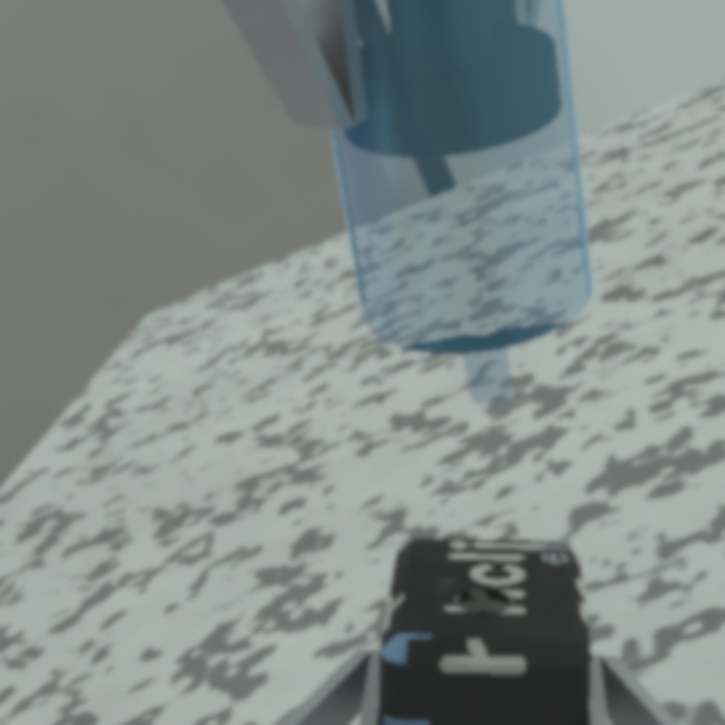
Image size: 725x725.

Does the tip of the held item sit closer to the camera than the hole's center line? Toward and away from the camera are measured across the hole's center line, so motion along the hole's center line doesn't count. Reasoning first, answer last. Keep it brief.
Tip at [490, 395], hole at [484, 601]
Gap along the axis ≈ 21.9 mm
Pushed straight in, it lands at [486, 593]
Its miss has a component of 7.3 px farther from the camera
Scale that way ≈ 4.13 px/mm
Offset = 7.3 / 4.13 = 1.8 mm
Answer: no
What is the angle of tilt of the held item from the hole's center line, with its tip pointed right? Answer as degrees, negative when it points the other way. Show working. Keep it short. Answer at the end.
Tip at [490, 395]
30 mm back along its center line: [453, 125]
If it were straight, that would be at [497, 107]
The difference has a component of 42.5 px left
At about 10.22 px/mm, that's 42.5 / 10.22 = 4.2 mm
Its rear end leans asin(4.2 / 30) = 8° that way, so its tip points right
Answer: 8
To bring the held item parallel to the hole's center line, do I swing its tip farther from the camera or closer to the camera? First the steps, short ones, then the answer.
If it were straight, the held item would be seen about 72° from end-on
It's seen about 60° from end-on
Its rear end leans 72 - 60 = 12° closer to the camera, so its tip points farther from the camera
Answer: closer
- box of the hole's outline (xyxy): [455, 588, 512, 614]
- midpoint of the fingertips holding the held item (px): [422, 73]
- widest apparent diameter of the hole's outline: 58 px
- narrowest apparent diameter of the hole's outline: 25 px
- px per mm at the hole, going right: 9.5
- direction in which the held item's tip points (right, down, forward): [0.12, 0.91, 0.39]
